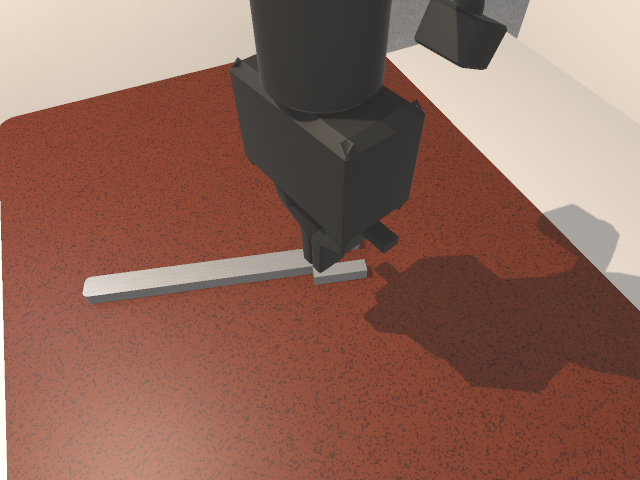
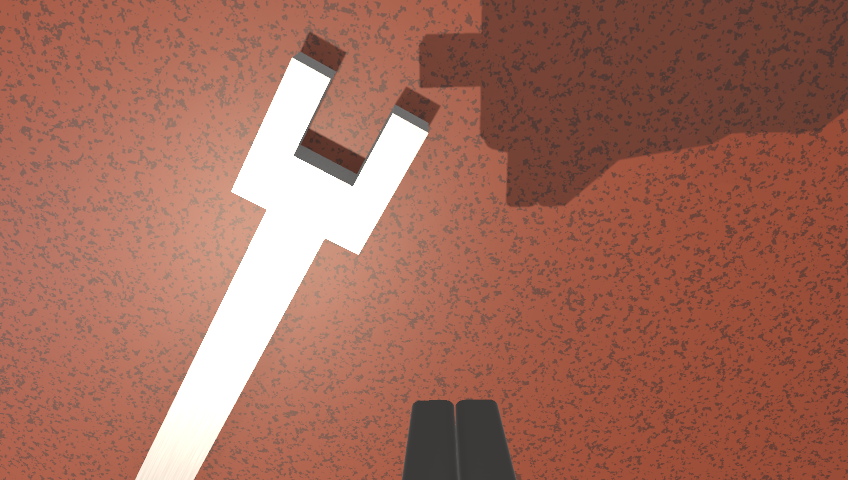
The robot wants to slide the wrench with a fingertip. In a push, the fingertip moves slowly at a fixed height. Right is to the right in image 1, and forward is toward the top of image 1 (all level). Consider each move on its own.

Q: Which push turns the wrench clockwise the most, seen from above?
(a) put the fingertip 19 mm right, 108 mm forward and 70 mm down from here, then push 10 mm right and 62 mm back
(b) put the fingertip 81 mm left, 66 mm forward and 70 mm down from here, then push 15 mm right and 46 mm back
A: (a)
